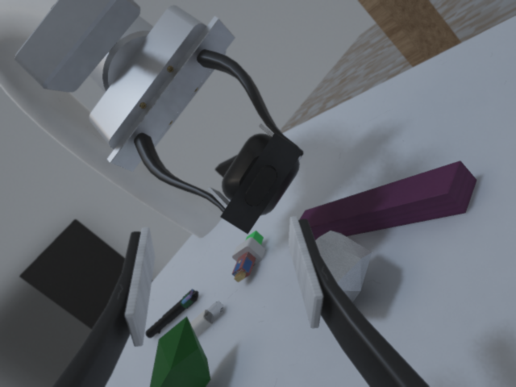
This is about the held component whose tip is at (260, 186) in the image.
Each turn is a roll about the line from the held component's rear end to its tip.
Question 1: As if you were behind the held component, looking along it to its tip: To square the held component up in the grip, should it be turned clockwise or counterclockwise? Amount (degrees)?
Counterclockwise, 6 degrees
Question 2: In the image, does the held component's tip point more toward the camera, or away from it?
Toward
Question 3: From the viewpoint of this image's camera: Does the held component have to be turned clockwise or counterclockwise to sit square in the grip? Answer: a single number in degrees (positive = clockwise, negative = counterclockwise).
6
